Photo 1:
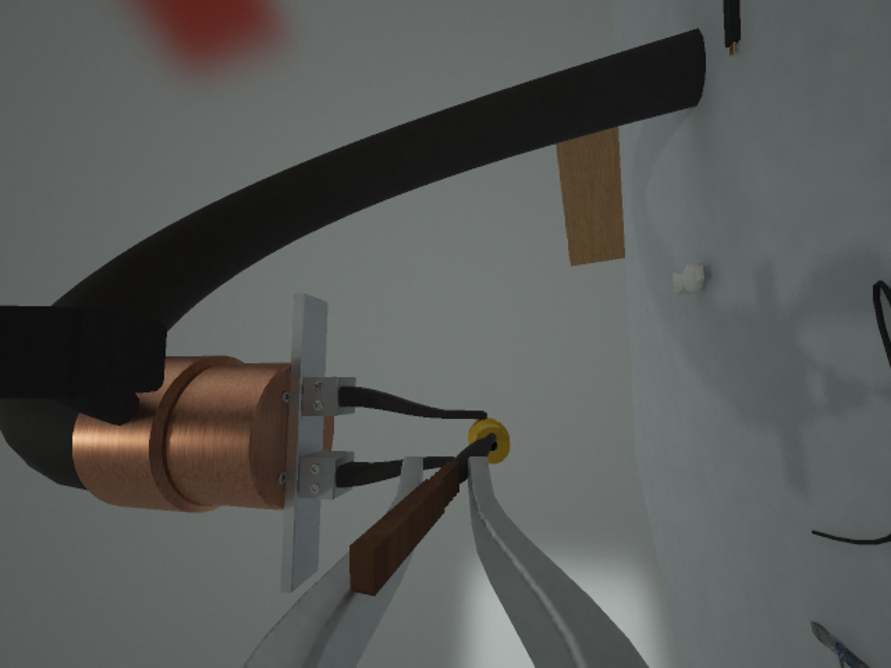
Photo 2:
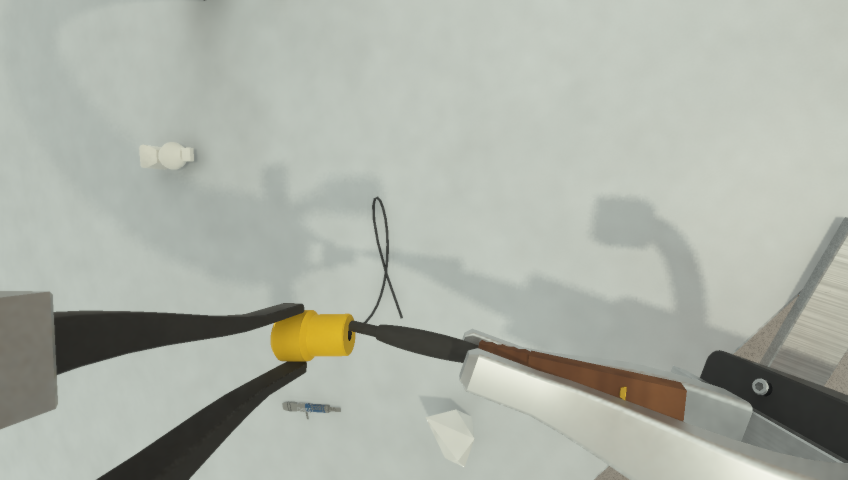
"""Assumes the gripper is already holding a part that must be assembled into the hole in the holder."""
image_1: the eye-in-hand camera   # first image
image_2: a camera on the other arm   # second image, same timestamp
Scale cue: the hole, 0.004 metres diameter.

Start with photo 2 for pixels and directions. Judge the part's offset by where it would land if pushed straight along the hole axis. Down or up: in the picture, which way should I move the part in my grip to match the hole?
down
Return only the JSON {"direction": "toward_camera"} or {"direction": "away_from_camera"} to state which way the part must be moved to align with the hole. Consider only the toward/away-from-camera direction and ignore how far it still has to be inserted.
{"direction": "away_from_camera"}
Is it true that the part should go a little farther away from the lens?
Yes
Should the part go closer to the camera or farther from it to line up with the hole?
Farther
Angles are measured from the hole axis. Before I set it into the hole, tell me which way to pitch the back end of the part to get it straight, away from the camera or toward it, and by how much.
Away from the camera by 16°
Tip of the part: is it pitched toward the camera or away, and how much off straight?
Away, 16°
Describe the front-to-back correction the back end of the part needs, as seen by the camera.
Leaning away from the camera
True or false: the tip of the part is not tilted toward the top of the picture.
False
